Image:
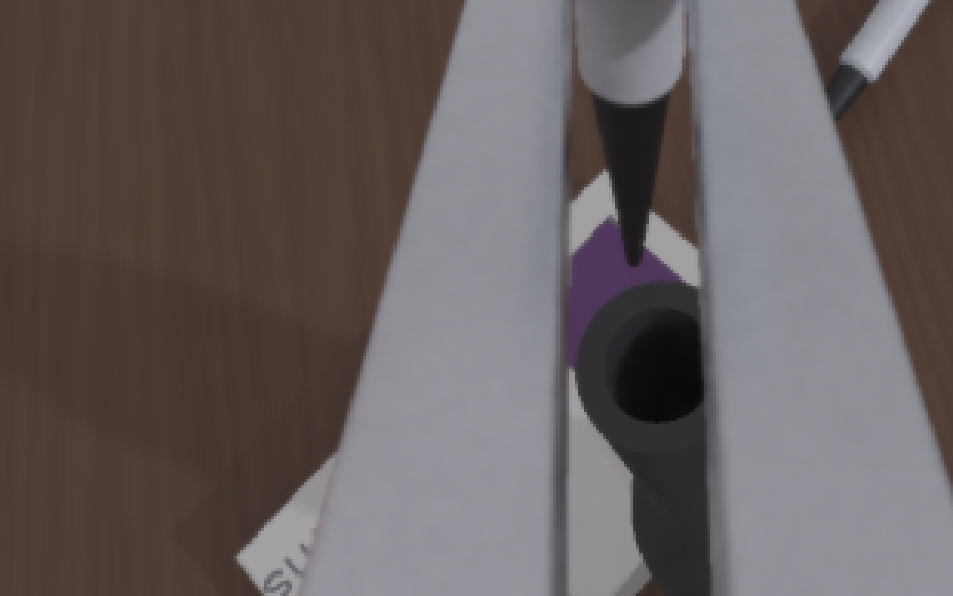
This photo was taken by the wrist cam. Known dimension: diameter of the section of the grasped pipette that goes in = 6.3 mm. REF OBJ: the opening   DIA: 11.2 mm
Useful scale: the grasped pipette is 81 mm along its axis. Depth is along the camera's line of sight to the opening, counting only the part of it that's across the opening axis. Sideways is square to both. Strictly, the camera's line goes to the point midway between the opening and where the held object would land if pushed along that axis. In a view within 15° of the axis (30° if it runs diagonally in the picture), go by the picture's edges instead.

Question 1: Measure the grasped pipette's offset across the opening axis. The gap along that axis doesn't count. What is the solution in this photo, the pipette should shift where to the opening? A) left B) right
A
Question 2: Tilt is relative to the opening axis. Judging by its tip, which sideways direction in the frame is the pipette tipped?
Left
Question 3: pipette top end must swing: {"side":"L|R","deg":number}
{"side":"L","deg":13}
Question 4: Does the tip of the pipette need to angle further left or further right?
Further right
